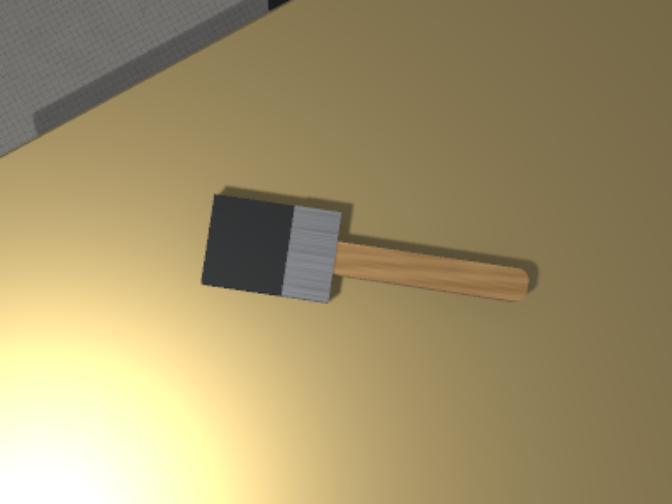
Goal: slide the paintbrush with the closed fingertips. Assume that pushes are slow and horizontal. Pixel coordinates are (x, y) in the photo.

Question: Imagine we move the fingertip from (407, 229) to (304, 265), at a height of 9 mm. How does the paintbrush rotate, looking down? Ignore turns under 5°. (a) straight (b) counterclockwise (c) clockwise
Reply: a
